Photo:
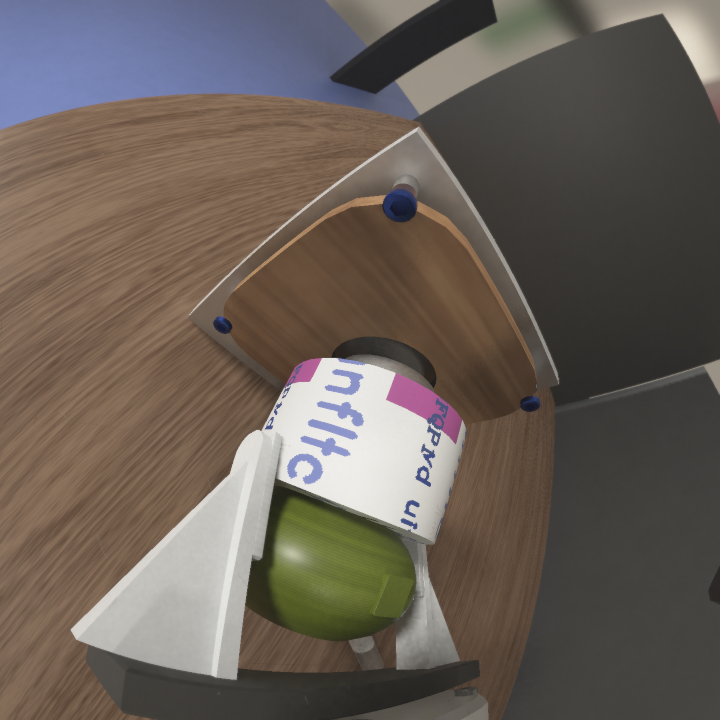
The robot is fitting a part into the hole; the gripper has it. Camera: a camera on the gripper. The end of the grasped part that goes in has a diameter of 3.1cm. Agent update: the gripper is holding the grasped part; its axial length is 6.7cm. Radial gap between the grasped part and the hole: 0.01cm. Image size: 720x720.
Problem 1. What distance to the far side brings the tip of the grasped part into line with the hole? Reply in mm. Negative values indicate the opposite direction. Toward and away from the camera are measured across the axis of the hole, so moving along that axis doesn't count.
-1.9
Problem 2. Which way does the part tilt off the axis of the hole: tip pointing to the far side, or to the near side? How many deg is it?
6° to the near side
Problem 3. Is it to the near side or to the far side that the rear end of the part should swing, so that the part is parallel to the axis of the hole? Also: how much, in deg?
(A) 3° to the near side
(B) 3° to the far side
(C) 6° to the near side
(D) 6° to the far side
C
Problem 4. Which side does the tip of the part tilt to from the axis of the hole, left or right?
Right
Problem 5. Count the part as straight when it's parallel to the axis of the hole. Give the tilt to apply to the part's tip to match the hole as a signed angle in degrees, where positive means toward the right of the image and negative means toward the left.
-7°
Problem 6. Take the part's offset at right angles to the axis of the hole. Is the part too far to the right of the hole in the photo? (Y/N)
Y
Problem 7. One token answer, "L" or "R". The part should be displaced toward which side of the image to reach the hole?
L
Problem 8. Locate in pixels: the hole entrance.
(382, 373)
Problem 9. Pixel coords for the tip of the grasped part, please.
(386, 385)
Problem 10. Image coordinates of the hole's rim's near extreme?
(390, 339)
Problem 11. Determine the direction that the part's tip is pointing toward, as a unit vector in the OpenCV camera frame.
[0.35, -0.80, 0.49]
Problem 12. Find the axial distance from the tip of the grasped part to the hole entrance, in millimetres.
2.5
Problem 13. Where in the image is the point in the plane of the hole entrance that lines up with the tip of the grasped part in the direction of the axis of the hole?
(387, 378)
